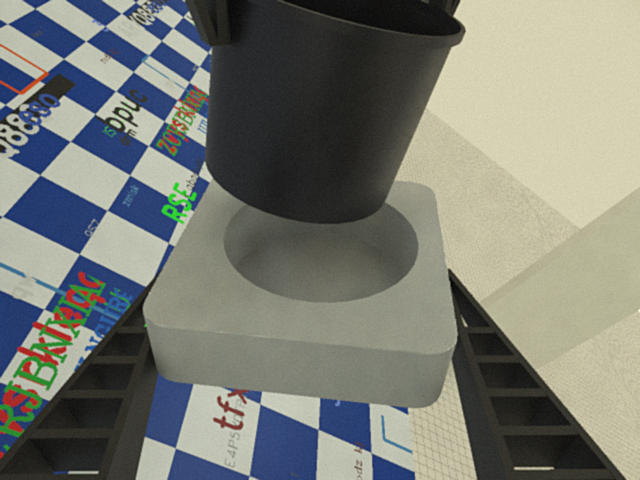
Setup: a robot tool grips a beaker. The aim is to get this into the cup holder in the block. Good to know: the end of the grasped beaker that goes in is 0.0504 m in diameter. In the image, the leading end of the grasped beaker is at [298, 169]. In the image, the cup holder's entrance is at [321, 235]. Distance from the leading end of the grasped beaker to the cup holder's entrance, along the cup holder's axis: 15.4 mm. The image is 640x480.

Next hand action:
Tilt the beaker's back end 11 degrees to the left, pivoting on its leading end. Move the beaker 6.9 mm to the right and 9.2 mm toward the viewer. Then guide it straight in.
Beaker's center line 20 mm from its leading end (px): [315, 100]
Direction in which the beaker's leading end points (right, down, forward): [-0.23, 0.78, 0.57]
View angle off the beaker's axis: 62 degrees
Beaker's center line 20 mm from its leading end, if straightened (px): [299, 98]
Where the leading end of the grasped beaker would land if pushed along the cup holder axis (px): [297, 215]
